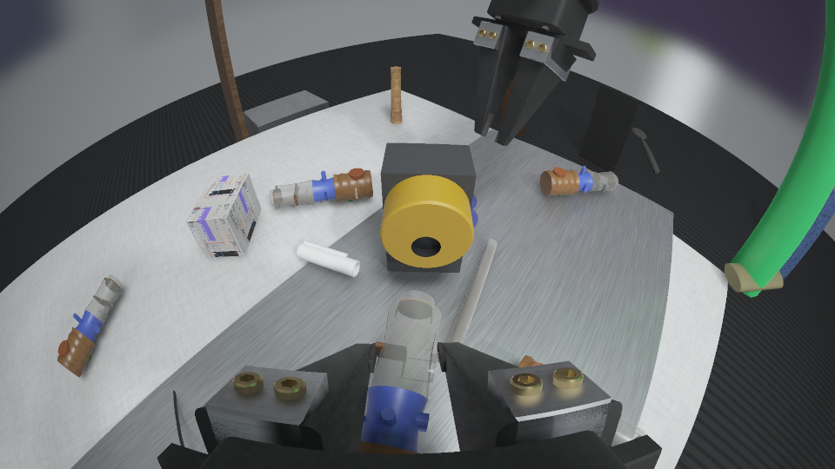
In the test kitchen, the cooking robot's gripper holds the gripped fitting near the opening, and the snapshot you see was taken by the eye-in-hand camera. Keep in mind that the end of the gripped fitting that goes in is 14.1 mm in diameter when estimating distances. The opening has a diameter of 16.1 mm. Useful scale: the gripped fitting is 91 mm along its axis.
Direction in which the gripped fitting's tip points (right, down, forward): [0.16, -0.69, 0.70]
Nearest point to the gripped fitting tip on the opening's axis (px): (426, 324)
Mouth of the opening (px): (426, 247)
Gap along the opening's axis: 47.6 mm
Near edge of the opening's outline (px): (426, 236)
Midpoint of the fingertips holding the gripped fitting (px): (407, 348)
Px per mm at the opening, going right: 1.9
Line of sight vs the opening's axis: 47°
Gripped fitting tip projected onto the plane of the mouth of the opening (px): (418, 219)
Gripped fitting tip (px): (417, 300)

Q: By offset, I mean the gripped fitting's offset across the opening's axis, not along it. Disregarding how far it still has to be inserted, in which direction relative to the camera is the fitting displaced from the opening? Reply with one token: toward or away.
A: toward

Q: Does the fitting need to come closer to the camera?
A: No.

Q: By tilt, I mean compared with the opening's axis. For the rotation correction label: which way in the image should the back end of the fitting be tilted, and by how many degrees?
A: Right, 8°

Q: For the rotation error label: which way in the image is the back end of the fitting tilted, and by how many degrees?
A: Left, 8°
